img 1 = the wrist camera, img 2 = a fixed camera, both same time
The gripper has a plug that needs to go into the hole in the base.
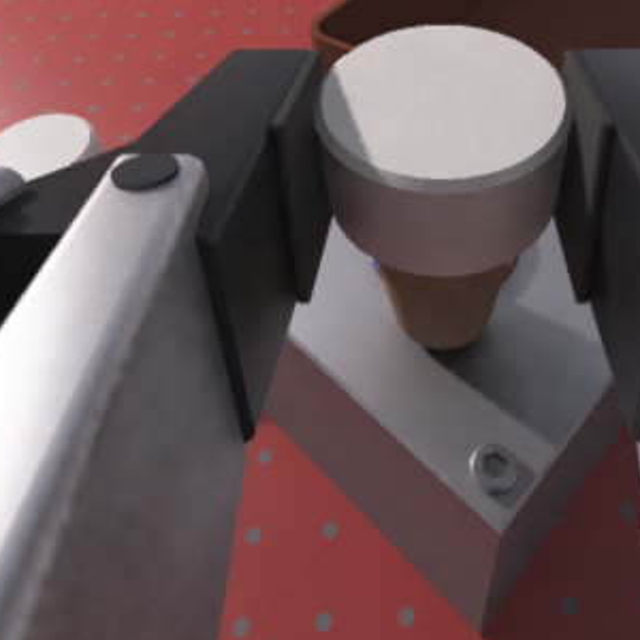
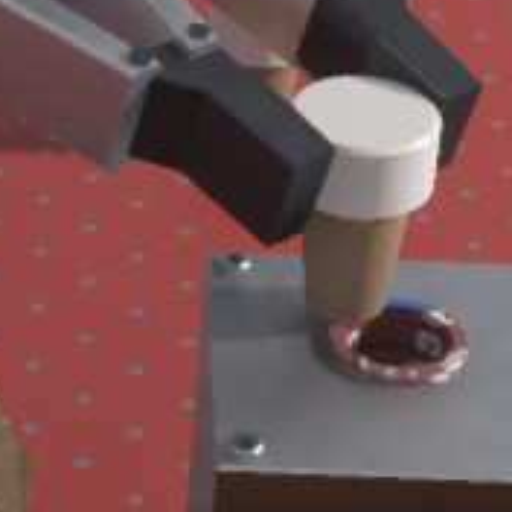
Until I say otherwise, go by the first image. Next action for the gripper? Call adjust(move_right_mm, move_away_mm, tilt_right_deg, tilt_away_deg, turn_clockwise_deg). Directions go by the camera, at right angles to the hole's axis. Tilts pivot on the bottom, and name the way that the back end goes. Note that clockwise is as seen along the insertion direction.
adjust(0.2, 15.4, 0, 0, 0)
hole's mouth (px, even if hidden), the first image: (444, 231)
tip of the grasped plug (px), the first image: (443, 304)
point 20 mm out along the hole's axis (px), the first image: (444, 150)
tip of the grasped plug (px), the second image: (344, 300)
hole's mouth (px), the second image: (398, 336)
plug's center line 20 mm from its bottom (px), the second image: (353, 216)
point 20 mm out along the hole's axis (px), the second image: (409, 251)
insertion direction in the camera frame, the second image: [-0.03, 0.84, 0.53]
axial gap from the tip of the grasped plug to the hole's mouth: 0.2 mm
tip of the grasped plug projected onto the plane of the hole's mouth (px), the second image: (344, 300)
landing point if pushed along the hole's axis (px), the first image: (443, 305)
